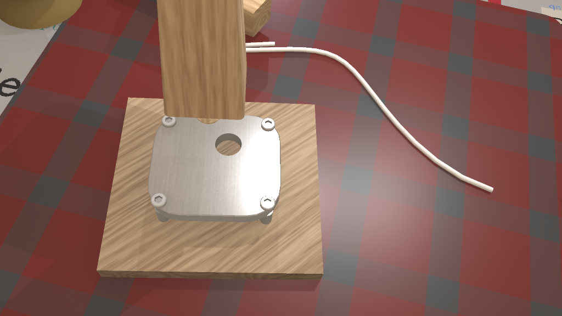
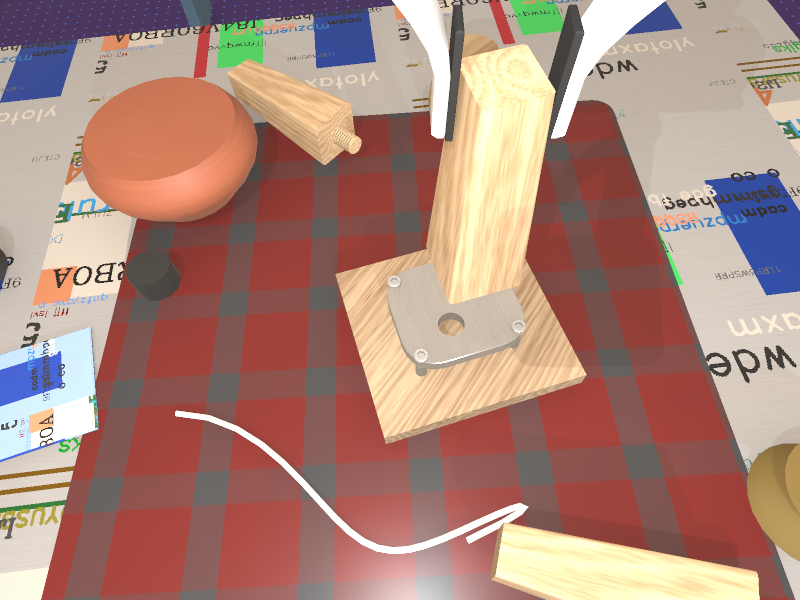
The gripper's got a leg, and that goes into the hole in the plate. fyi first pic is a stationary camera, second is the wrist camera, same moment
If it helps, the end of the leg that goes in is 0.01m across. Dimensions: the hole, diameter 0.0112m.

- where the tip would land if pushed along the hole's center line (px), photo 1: x=211, y=148
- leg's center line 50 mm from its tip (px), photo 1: x=202, y=7
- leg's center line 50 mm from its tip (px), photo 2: x=483, y=200
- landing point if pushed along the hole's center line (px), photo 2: x=464, y=315
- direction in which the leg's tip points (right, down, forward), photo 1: [-0.08, 0.56, 0.82]
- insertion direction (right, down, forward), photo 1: [-0.07, 0.51, 0.86]
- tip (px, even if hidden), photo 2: x=468, y=283
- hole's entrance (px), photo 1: x=228, y=144
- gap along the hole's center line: 0.0246 m
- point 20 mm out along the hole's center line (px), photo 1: x=227, y=117

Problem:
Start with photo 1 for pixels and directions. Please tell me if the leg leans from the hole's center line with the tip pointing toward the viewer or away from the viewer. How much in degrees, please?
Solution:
toward, 4 degrees

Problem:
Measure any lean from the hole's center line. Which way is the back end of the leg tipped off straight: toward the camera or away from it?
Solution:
The back end is tipped away from the camera.

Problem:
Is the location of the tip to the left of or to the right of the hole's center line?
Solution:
left

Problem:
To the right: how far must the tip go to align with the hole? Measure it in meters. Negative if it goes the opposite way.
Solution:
0.0071
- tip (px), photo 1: x=208, y=114

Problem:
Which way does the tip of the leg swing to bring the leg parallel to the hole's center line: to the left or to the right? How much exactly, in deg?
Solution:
right, 1 degree
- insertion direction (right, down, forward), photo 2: [0.04, 0.50, 0.87]
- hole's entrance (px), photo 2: x=451, y=324
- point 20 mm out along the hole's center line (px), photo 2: x=453, y=299

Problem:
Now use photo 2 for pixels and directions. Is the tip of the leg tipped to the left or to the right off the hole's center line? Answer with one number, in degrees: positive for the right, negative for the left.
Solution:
-1
